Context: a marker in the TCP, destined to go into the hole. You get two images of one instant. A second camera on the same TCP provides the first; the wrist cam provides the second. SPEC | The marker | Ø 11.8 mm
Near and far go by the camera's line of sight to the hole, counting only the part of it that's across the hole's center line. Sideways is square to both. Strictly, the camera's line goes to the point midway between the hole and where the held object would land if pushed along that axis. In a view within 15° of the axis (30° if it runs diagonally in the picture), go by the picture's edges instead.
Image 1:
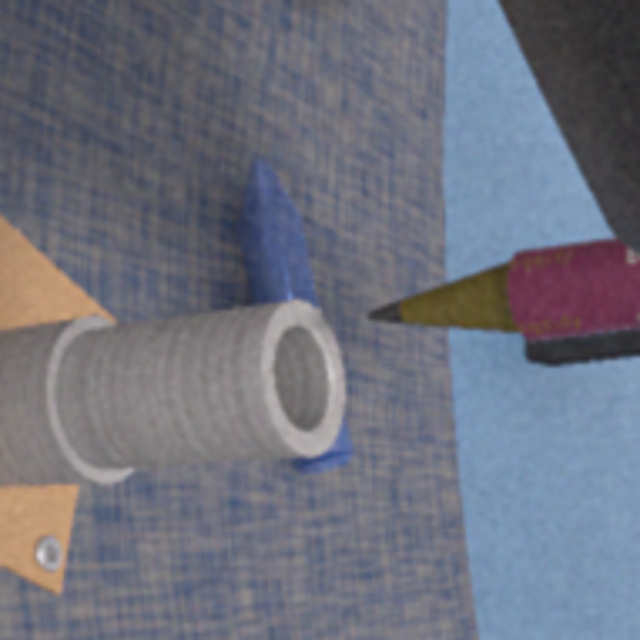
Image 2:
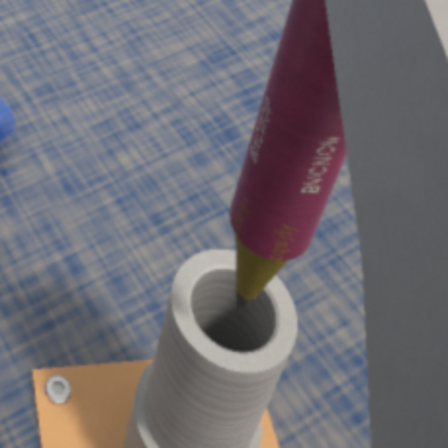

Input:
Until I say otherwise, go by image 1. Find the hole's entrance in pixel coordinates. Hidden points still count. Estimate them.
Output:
(305, 378)
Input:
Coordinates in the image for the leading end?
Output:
(368, 316)
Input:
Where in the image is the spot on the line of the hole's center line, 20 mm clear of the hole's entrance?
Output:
(418, 365)
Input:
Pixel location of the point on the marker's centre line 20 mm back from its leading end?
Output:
(494, 299)
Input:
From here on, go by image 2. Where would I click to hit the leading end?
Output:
(240, 308)
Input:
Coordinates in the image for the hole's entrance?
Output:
(233, 307)
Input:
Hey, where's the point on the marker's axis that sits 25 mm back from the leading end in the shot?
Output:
(270, 221)
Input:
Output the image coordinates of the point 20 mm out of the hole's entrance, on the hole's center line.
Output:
(254, 246)
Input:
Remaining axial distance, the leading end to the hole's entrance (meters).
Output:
0.0153 m
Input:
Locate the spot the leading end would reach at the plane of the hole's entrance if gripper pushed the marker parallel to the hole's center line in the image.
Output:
(224, 352)
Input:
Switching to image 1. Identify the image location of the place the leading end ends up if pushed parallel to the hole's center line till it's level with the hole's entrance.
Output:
(282, 327)
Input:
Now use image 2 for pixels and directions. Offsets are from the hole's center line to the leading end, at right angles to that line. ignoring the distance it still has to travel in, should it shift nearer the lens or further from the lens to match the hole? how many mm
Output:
further from the lens, 8.5 mm
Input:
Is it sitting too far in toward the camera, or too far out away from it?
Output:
Too far in toward the camera
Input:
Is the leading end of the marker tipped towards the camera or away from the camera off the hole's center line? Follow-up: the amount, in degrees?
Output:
0°
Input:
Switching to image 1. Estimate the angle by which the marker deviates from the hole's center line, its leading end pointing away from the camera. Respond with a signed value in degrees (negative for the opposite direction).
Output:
0
